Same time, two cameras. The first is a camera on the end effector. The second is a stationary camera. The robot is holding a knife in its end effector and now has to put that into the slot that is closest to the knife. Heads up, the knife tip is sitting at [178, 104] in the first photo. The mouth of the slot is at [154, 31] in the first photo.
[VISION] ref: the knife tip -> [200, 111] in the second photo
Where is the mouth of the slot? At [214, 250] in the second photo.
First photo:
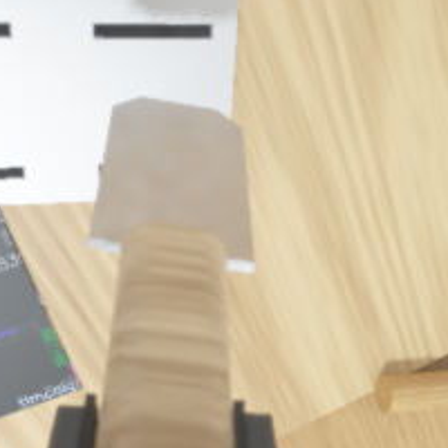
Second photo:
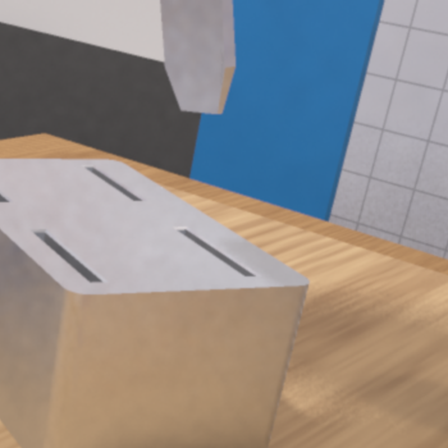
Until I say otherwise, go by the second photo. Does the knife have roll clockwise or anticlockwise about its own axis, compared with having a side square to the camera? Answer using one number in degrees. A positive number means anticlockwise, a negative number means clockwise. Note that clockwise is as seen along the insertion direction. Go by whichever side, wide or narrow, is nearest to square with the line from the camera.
+23

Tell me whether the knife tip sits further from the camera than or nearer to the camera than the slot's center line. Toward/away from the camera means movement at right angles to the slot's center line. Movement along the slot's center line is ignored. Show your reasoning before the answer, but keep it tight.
The second photo: leading end at [200, 111], slot at [214, 250]
The first photo: leading end at [178, 104], slot at [154, 31]
Let g be the gap along the axis, d the offset away from the second photo's camera, and s the offset to the right in the second photo
s ≈ -7.6 mm
In the second photo it looks 24.4 mm out along the axis: 0.96 g + 0.29 d + 0.01 s = 24.4
In the first photo it looks 13.6 mm out along the axis: 0.24 g - 0.95 d - 0.21 s = 13.6
Solving: g = 27.2 mm, d = -5.8 mm
Answer: Nearer

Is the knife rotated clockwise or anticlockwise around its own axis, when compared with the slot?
Clockwise

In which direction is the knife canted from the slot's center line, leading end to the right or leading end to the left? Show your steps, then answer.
Leading end at [200, 111]
10 mm back along its center line: [197, 55]
If it were straight, that would be at [211, 55]
The difference has a component of 13.8 px to the left
At about 5.52 px/mm, that's 13.8 / 5.52 = 2.5 mm
Its tail end leans asin(2.5 / 10) = 14° that way, so its leading end points to the right
Answer: Right

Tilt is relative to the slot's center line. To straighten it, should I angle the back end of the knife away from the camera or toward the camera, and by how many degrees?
Toward the camera, 5 degrees
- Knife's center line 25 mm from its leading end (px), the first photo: [175, 161]
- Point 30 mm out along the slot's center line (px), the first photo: [178, 59]
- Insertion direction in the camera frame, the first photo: [-0.21, -0.59, 0.78]
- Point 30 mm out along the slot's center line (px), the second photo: [245, 97]
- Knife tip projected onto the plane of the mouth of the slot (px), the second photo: [174, 252]
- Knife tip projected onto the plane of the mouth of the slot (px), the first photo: [156, 74]

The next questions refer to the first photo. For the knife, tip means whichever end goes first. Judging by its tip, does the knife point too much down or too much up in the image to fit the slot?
up

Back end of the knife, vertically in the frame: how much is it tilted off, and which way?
9°, down
